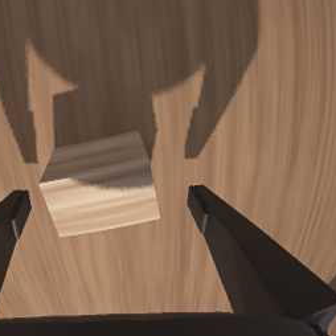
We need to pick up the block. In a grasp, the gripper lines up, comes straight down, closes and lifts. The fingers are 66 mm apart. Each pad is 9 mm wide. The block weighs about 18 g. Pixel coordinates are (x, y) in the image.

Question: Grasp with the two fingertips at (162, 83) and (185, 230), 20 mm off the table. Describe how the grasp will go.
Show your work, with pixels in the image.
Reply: Way in: clear.
Between the pads: nothing. They close 6 mm to the side of it.
Answer: The fingers miss it, and close on air.
